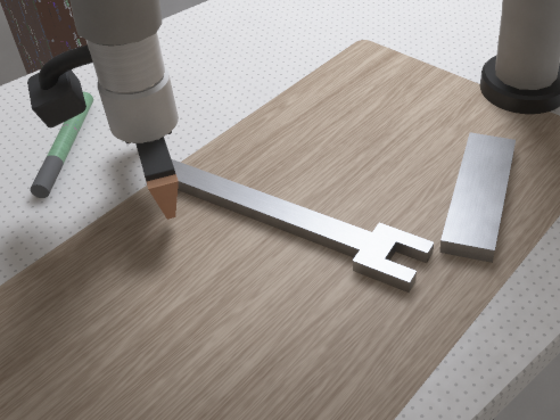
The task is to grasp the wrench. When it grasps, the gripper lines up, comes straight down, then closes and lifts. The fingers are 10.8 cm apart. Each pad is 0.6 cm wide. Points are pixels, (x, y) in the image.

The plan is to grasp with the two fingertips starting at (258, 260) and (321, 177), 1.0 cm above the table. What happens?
It's held firmly, and lifts cleanly.
